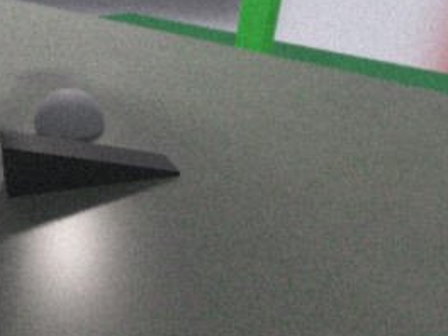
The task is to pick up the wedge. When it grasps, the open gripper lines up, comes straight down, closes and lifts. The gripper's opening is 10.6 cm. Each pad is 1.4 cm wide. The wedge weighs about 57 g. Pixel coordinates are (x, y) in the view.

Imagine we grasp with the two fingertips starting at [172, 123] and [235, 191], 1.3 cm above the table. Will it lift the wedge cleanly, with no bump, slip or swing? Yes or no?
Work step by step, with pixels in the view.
Way in: clear.
Between the pads: nothing. They close 4.5 cm to the side of it.
Answer: No
